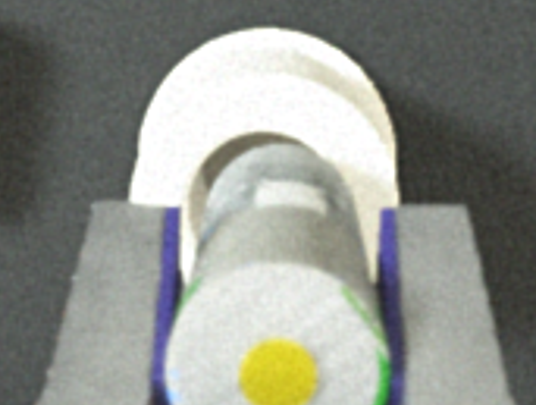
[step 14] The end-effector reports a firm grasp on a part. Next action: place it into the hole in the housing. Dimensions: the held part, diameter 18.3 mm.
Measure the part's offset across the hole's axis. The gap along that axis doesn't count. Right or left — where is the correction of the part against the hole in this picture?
Left
